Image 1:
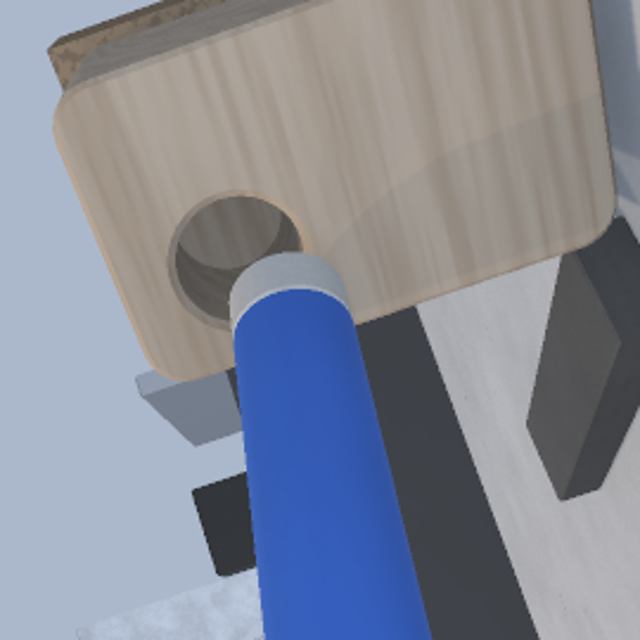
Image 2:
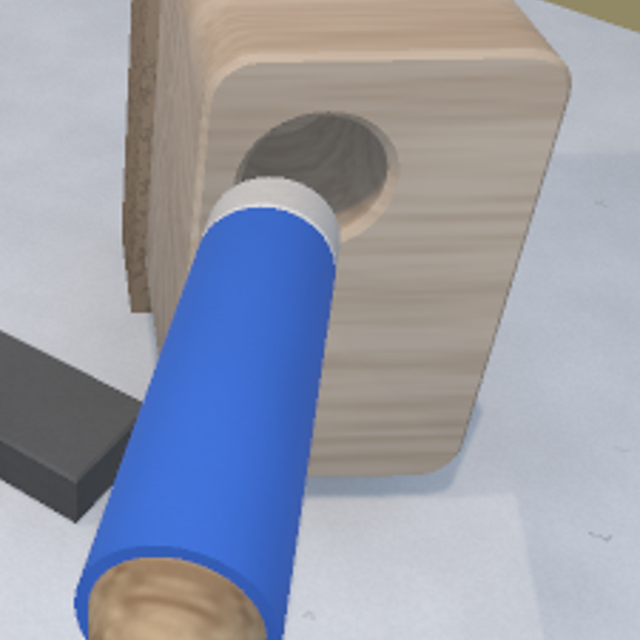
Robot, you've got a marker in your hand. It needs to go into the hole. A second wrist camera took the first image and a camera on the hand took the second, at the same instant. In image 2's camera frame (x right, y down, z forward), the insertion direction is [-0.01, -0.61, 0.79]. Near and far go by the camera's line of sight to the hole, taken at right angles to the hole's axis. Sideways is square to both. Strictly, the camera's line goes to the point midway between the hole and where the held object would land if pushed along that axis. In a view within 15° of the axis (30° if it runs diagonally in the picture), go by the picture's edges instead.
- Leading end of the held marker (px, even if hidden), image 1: (287, 297)
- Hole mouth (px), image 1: (241, 263)
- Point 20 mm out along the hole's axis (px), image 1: (253, 305)
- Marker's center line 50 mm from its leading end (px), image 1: (331, 551)
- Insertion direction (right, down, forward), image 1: [-0.13, -0.46, 0.88]
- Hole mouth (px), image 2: (316, 183)
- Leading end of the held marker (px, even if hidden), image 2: (273, 233)
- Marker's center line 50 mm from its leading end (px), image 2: (217, 457)
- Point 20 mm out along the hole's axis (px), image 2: (348, 270)
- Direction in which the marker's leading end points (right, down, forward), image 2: [0.29, -0.50, 0.82]
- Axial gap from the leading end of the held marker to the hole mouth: 4.6 mm
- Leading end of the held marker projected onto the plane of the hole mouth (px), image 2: (267, 214)
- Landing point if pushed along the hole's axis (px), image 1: (283, 288)
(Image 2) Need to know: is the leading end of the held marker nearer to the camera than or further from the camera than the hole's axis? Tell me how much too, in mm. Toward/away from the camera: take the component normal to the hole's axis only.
Further, 2.4 mm
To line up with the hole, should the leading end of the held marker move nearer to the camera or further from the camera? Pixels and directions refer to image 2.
Nearer
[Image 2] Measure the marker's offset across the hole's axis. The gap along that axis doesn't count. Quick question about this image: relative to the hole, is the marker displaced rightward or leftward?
It's displaced leftward.
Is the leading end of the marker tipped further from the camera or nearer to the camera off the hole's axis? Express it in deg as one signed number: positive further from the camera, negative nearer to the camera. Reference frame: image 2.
13
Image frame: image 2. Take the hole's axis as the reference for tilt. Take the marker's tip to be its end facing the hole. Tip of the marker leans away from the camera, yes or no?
Yes
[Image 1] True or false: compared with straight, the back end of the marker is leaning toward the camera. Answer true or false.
false
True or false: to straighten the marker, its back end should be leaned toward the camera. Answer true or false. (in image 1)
true
